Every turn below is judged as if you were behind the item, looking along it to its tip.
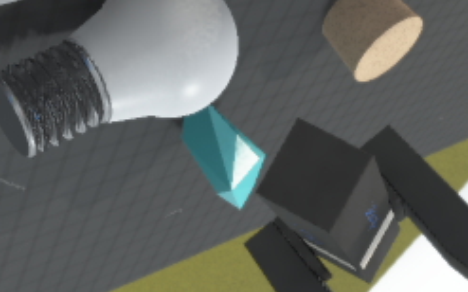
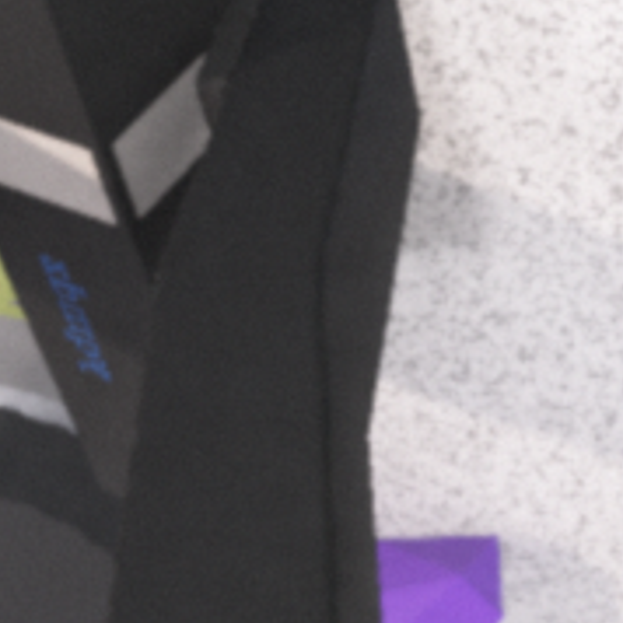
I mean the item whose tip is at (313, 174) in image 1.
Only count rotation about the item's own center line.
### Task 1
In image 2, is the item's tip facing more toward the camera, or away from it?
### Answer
Away
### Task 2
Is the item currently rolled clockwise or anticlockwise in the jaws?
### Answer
Clockwise
